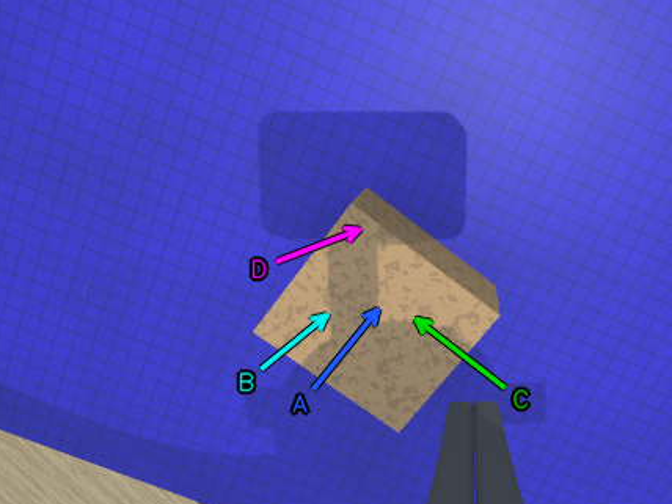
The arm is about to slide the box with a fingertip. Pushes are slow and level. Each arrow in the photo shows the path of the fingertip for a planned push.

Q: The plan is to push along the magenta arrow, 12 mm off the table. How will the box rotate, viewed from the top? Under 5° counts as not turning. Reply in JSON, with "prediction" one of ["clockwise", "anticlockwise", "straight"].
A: {"prediction": "clockwise"}
